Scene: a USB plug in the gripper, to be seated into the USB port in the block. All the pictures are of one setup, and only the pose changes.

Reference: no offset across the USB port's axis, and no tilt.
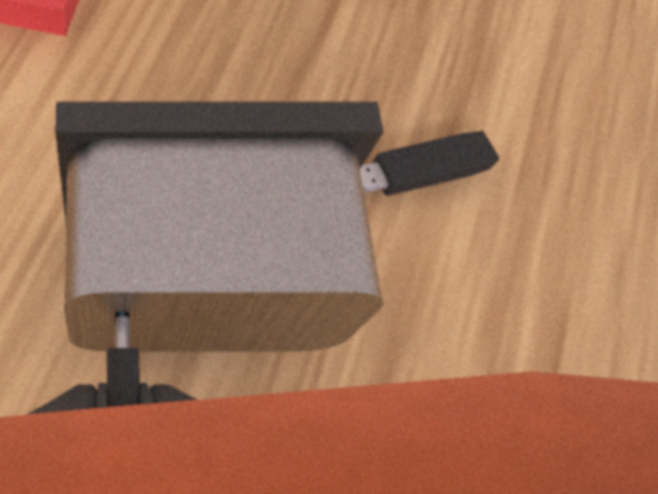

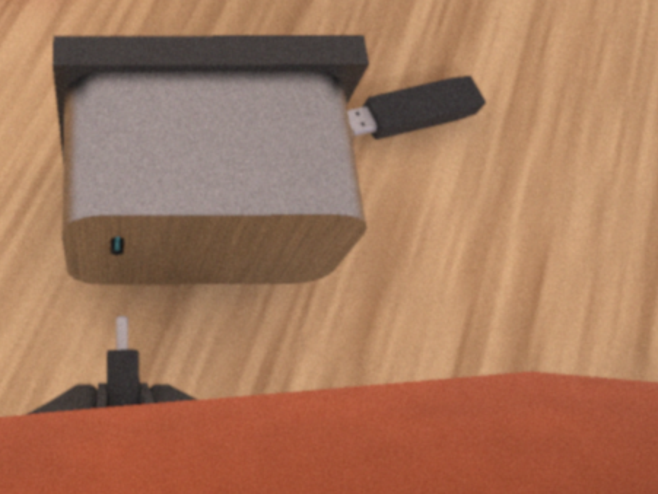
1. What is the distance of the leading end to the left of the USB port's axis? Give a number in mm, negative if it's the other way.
-0.7
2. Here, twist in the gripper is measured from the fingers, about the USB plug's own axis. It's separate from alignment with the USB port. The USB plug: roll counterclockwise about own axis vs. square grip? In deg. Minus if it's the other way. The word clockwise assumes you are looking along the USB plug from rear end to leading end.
0
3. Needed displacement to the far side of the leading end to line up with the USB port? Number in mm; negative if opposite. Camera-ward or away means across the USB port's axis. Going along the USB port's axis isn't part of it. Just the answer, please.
+1.6
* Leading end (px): (121, 322)
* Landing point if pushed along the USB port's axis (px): (120, 242)

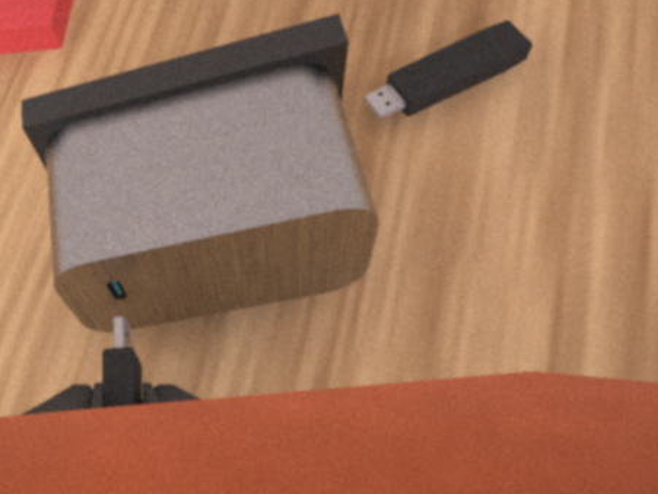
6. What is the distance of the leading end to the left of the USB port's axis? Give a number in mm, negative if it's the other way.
-0.4
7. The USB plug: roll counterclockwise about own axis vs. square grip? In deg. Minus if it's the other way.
+12
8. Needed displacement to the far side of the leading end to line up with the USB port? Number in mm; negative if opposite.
-1.7
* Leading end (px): (122, 323)
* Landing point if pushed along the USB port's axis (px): (119, 294)

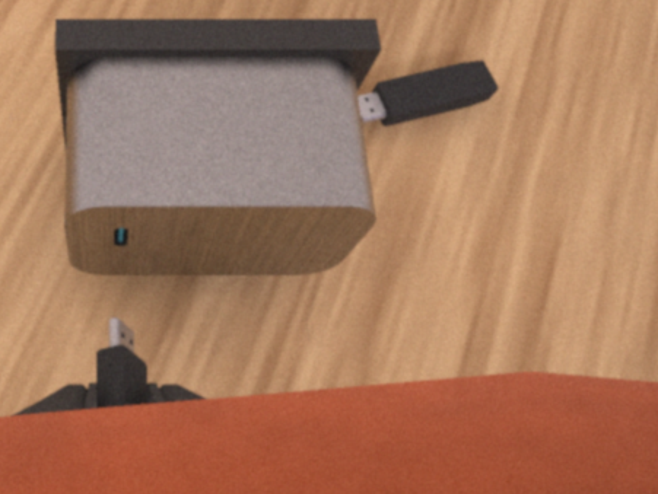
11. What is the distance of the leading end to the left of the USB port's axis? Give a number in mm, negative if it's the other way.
+0.1
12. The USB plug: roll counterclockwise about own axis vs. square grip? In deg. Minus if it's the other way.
+30
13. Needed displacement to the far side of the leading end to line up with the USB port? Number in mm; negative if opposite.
-4.8
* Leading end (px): (121, 325)
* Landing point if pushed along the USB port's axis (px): (120, 247)

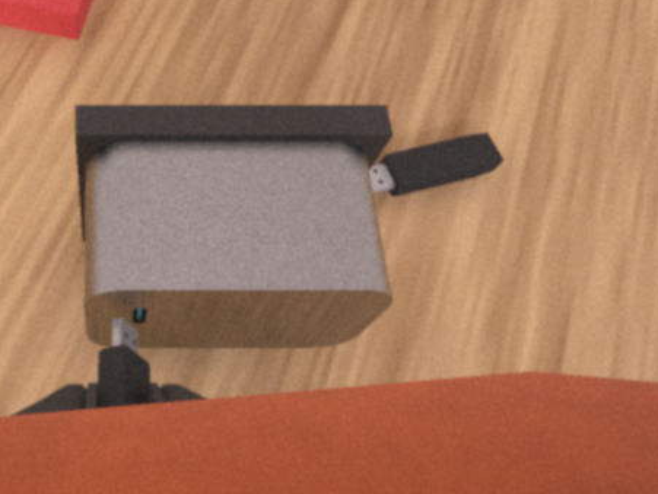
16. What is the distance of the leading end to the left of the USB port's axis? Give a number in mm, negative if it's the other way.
+3.0
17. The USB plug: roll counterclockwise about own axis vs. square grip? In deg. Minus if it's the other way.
+31
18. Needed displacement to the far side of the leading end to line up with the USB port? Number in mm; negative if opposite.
+1.7
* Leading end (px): (125, 325)
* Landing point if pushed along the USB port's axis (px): (125, 313)

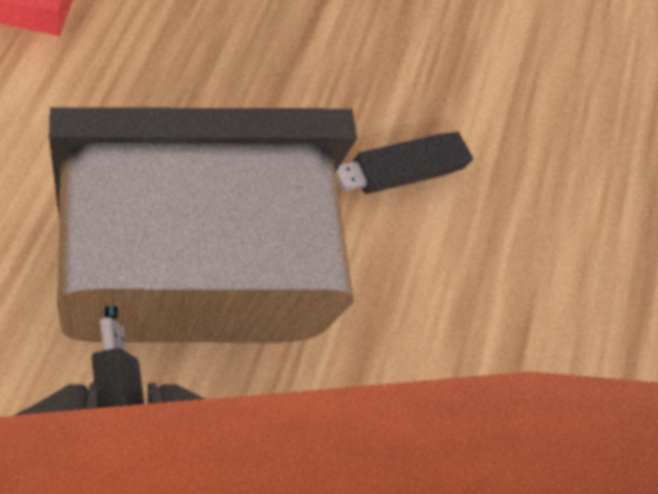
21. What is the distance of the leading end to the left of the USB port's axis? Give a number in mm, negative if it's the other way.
-0.1
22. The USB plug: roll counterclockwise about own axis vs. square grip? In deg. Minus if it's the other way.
+24
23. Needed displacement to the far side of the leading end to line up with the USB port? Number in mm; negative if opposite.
+8.2
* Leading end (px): (111, 323)
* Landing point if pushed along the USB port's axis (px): (111, 298)

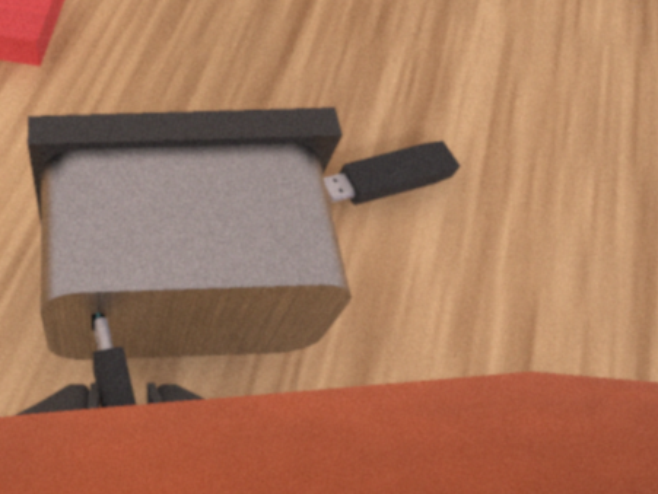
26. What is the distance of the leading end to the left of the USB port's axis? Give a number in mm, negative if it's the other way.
-0.4
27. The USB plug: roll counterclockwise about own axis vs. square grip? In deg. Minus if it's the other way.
-1
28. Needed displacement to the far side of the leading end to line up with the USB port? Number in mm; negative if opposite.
+2.3
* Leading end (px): (100, 324)
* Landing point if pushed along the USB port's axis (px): (100, 317)

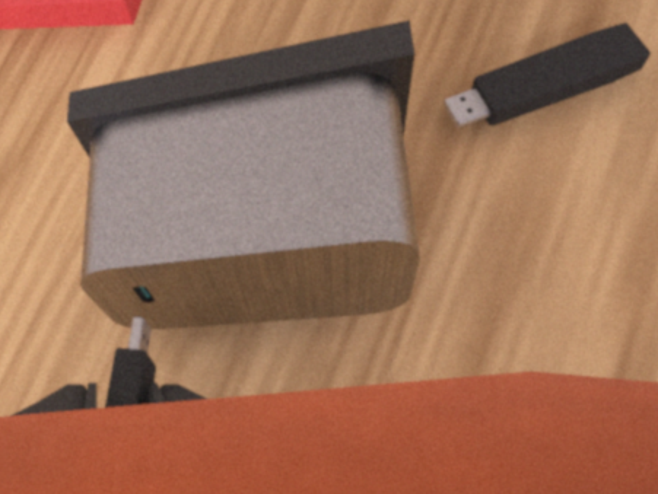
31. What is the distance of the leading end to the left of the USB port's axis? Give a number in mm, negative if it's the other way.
+0.1
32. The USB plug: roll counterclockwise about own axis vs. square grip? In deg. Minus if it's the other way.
+16
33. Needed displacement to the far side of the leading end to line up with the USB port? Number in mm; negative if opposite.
+0.1
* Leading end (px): (142, 323)
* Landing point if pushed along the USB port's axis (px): (143, 294)
